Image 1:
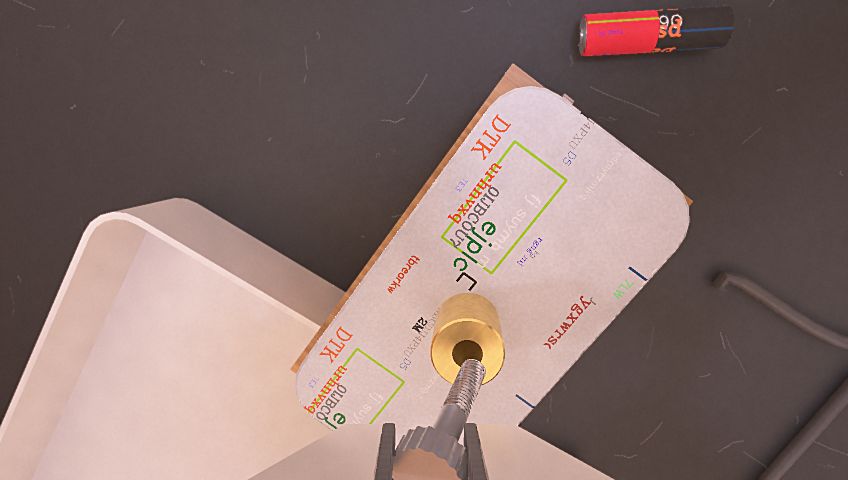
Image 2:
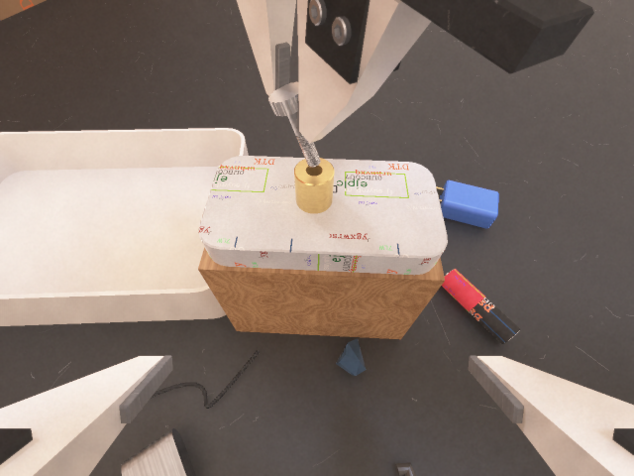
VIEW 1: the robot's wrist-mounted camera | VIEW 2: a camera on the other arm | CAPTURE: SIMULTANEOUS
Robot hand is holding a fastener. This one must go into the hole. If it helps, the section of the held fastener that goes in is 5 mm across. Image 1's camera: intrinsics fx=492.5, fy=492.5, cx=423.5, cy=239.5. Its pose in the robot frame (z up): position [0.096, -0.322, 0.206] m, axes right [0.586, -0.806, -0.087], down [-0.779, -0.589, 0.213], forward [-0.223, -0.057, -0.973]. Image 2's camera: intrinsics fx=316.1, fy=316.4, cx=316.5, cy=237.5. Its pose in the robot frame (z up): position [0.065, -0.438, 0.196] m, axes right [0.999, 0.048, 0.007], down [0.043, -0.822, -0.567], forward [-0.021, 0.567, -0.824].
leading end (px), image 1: [474, 368]
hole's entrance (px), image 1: [467, 354]
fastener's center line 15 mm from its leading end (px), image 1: [450, 422]
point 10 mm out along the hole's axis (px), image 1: [467, 377]
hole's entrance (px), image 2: [314, 170]
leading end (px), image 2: [314, 163]
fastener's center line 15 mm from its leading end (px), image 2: [300, 127]
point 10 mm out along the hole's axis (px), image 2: [314, 149]
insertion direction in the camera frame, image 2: [-0.01, 0.57, 0.82]
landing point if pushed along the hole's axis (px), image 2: [314, 172]
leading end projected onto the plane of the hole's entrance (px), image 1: [473, 357]
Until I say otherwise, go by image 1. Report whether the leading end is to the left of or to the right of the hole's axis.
right
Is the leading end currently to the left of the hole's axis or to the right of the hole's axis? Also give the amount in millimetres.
right, 1.3 mm
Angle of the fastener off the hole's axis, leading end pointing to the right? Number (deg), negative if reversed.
16
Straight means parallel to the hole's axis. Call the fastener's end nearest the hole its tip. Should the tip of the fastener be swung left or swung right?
It should be swung left.
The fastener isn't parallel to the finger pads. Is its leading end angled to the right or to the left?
right
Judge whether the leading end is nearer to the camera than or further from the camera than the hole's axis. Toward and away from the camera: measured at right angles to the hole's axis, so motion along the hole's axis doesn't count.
further
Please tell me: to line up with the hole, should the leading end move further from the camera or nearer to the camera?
nearer
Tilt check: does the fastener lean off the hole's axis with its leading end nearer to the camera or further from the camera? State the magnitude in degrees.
nearer, 11 degrees
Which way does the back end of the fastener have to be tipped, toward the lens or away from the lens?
Toward the lens
